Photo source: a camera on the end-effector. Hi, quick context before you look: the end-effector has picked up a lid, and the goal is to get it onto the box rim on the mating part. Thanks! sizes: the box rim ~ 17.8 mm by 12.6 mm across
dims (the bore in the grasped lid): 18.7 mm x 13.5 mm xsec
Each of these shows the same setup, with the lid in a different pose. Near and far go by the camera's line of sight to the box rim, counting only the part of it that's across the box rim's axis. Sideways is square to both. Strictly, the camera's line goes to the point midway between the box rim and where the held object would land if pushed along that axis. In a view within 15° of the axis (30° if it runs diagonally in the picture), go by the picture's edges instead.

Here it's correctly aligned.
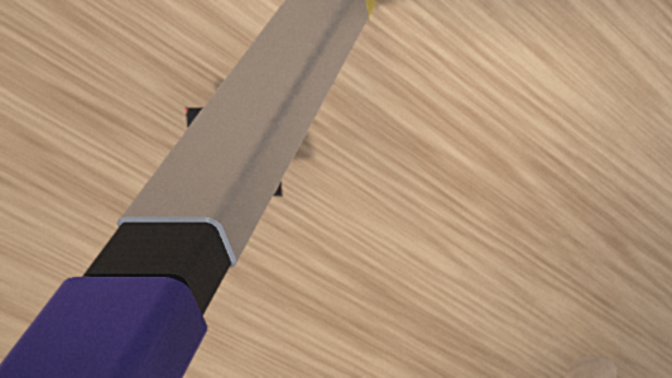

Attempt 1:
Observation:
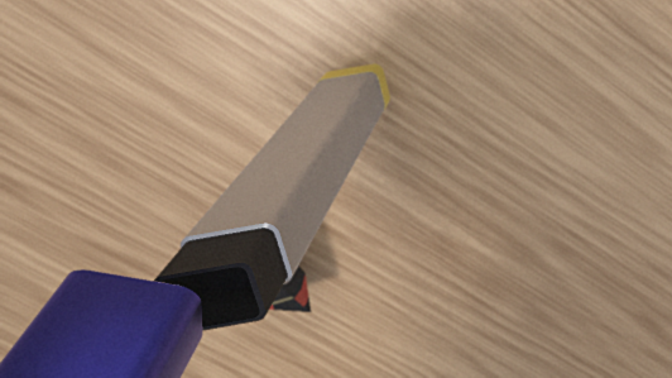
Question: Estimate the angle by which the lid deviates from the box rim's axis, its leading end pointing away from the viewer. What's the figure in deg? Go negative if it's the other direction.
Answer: -16
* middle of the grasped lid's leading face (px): (137, 306)

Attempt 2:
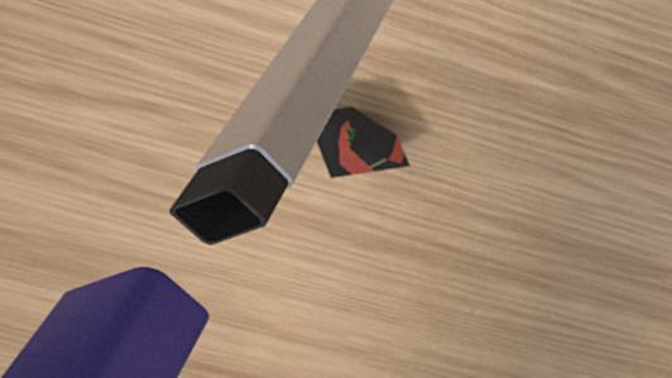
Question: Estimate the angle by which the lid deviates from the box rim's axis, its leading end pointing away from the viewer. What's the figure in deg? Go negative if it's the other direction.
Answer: 2
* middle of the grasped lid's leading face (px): (137, 306)

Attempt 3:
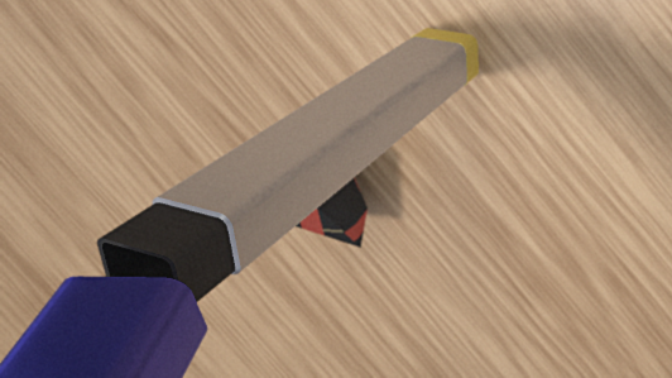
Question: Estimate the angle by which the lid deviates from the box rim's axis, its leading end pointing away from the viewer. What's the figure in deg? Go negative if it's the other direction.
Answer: 6
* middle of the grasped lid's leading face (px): (137, 306)

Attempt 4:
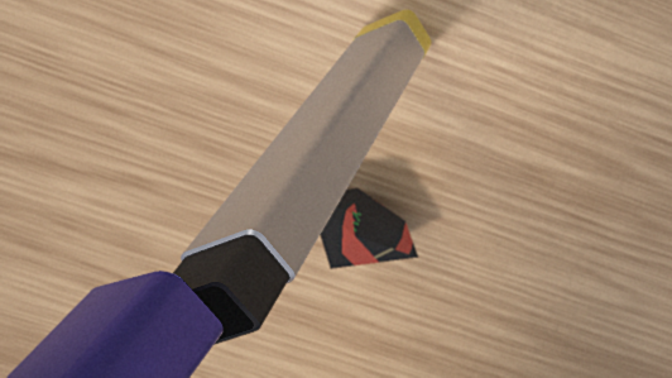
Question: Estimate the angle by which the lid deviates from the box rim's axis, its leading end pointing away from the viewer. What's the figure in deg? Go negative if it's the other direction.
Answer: -5
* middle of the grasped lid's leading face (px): (157, 311)

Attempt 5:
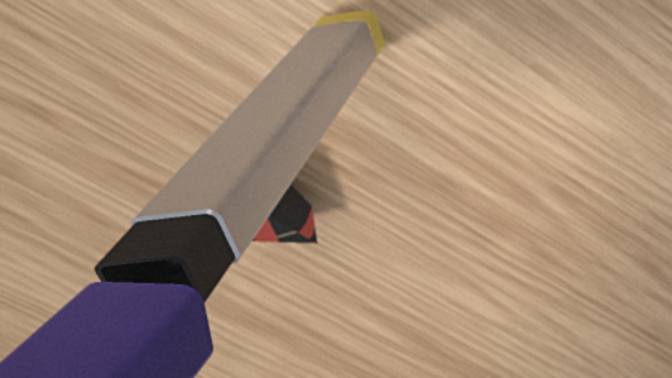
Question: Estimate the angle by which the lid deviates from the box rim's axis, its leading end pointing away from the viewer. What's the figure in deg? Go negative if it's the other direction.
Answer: 5
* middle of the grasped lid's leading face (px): (149, 321)

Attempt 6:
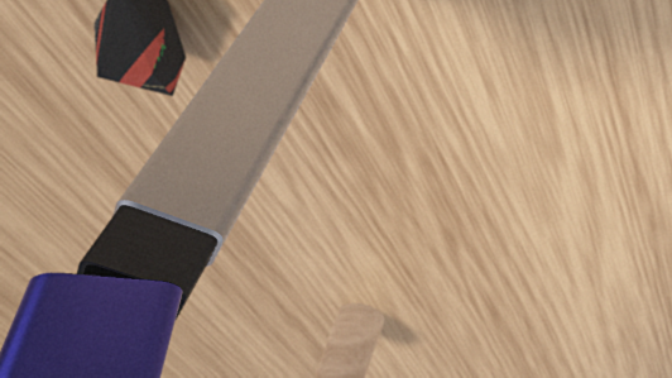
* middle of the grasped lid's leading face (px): (106, 298)
